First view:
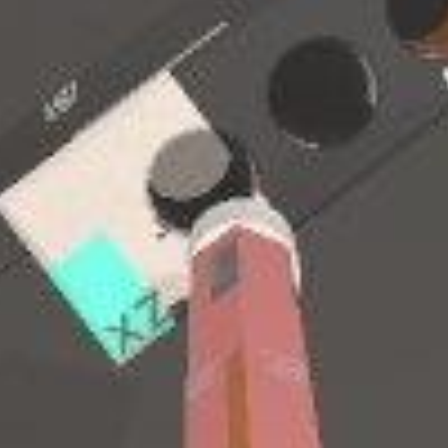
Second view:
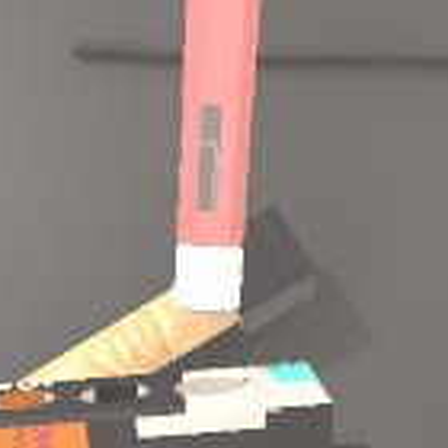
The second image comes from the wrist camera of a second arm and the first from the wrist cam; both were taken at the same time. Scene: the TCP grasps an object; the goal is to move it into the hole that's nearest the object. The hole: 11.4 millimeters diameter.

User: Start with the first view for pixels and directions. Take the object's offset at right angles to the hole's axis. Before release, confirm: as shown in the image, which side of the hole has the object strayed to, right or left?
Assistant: Right
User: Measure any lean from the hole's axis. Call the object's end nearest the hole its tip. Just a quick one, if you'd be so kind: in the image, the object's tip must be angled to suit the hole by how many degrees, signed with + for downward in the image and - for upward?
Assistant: +3.8°
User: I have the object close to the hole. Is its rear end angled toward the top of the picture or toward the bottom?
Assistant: Bottom
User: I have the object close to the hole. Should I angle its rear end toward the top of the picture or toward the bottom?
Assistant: Top
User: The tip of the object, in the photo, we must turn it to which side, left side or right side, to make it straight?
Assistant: left
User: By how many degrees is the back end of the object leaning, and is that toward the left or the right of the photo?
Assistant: 5.4°, toward the left.
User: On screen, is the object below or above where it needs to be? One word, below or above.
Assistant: below
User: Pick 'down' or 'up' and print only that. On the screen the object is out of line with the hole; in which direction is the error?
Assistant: down
